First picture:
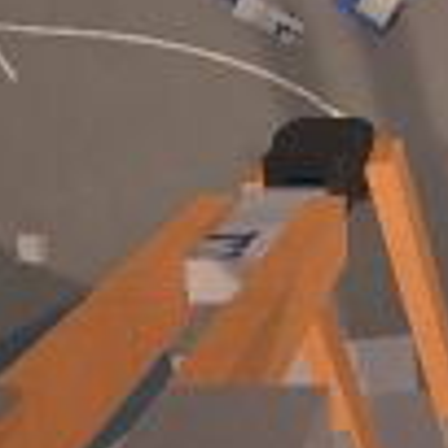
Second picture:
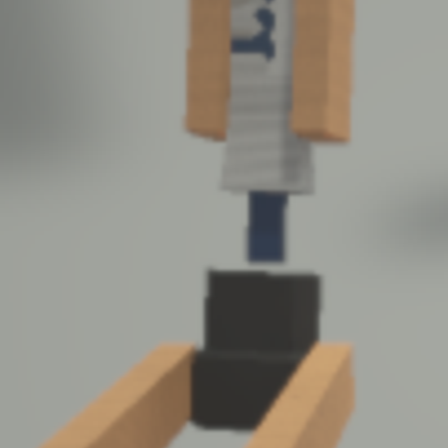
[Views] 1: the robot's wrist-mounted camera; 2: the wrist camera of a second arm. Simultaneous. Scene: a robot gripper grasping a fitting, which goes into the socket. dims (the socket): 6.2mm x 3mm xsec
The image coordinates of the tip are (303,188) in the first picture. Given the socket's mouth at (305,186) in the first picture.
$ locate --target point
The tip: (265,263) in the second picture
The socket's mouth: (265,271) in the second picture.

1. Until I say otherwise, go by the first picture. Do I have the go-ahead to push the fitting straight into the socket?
Yes. It's lined up and straight, so guide it straight in.

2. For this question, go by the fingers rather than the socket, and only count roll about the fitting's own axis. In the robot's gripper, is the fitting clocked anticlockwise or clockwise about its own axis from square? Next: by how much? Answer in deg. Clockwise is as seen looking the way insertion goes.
Can't tell exactly from this view: probably between 7° clockwise and 28° anticlockwise. I'd look again from closer, or from another side.
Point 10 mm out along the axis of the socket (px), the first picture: (291,203)
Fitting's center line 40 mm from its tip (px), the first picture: (235,272)
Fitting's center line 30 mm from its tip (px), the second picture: (272,68)
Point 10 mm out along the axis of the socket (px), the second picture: (268,207)
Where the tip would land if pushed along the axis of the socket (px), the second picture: (265,271)
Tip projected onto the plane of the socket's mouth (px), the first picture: (304,186)
